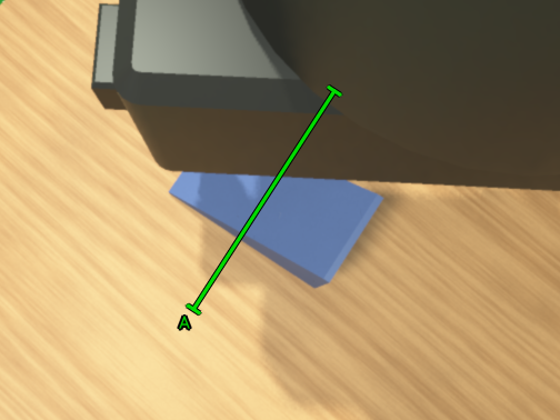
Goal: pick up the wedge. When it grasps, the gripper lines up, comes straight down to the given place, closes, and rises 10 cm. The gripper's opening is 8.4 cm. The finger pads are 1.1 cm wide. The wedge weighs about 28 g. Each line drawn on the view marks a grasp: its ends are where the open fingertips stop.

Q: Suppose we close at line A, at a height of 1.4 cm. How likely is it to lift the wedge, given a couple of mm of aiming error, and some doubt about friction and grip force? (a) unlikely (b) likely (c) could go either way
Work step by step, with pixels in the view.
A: Open fingertips: (193, 309) and (334, 90)
Way in: clear.
The fingers overlap it by 0.7 cm from their tips.
Width at the pads: 2.8 cm
Once gripped, the pads press on it head-on.
Weight: about 28 g
Center of mass: (287, 212), 0.8 cm horizontally from the middle of where it's gripped
The pads can hold that.
Answer: b
